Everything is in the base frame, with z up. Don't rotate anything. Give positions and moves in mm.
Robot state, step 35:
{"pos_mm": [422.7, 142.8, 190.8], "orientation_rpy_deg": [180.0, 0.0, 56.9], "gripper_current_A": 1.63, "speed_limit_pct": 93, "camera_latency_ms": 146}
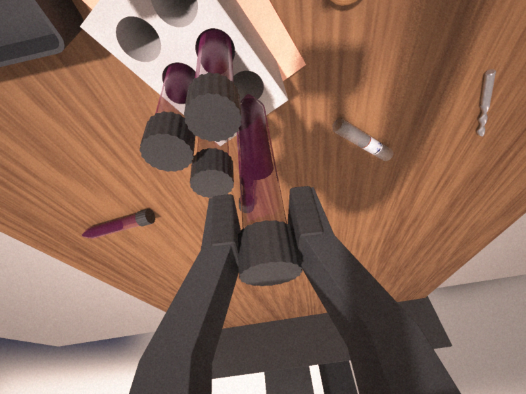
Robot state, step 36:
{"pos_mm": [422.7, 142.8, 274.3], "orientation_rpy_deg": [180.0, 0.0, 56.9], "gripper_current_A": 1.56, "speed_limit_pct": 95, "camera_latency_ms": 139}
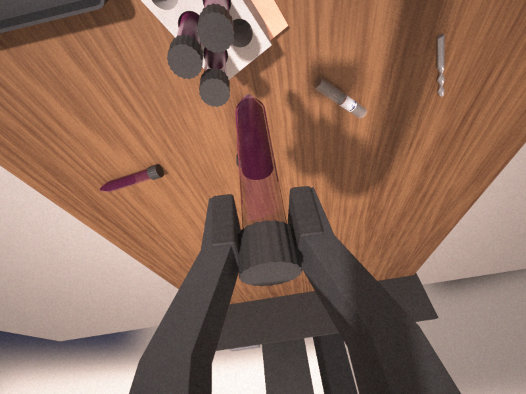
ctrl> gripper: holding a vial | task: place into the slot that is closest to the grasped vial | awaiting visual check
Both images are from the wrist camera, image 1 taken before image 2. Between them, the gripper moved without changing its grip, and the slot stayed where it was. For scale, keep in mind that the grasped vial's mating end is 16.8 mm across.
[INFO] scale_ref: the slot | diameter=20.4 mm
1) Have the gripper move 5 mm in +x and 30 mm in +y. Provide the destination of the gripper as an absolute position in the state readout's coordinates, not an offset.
[427.7, 172.8, 274.3]
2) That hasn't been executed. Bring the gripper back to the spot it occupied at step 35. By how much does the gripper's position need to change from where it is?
[0.0, 0.0, -83.5]
